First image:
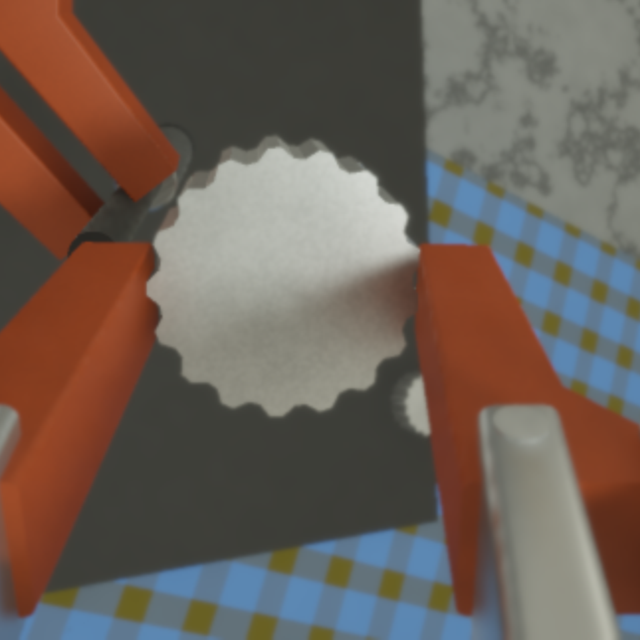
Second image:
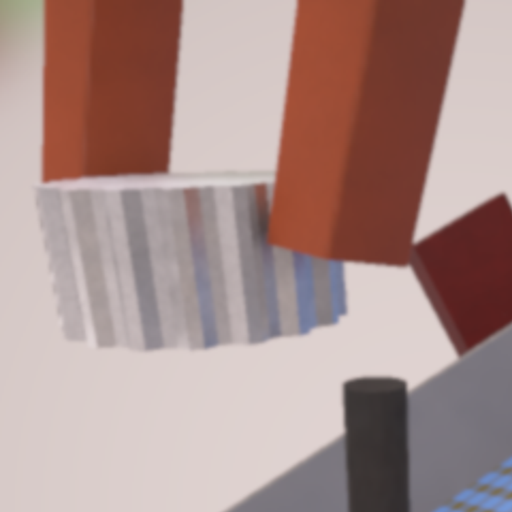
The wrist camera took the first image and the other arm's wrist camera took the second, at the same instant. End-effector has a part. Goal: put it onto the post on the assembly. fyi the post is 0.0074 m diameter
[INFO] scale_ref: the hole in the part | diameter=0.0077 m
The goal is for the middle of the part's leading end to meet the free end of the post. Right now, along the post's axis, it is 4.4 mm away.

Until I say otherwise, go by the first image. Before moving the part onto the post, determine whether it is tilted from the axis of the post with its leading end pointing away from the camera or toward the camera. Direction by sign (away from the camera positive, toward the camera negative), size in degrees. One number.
2
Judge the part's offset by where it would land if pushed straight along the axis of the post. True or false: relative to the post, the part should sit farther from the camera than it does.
True
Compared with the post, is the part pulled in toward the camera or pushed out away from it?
Pulled in
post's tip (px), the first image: (93, 255)
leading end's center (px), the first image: (282, 254)
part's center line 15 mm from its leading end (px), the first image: (287, 280)
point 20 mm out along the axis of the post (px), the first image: (64, 296)
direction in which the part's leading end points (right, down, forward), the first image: [-0.14, -0.12, 0.98]
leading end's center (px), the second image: (209, 318)
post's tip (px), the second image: (374, 383)
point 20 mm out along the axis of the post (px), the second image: (368, 196)
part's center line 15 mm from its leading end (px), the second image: (192, 195)
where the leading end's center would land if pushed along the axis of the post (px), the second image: (212, 352)
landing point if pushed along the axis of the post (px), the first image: (281, 247)
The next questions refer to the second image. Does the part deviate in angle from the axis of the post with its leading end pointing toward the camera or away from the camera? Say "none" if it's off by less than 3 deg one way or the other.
none
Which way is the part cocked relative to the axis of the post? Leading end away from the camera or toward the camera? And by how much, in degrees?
away, 1 deg
